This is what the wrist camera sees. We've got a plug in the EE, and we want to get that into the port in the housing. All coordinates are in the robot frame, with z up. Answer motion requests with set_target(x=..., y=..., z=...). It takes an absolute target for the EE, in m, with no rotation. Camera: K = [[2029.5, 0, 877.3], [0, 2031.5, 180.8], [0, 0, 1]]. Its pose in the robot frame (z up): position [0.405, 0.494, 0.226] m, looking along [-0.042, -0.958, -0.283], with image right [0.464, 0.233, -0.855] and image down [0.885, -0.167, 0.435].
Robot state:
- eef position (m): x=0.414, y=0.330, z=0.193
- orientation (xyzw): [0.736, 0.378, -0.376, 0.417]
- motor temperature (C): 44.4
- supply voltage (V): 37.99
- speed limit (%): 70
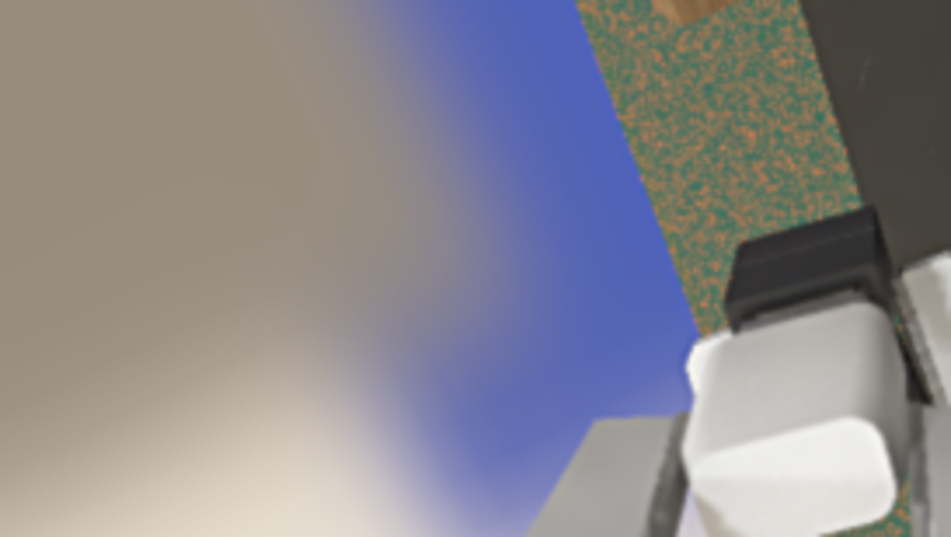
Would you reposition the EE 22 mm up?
set_target(x=0.414, y=0.330, z=0.215)
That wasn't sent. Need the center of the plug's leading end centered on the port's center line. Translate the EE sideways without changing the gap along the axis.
set_target(x=0.414, y=0.330, z=0.193)
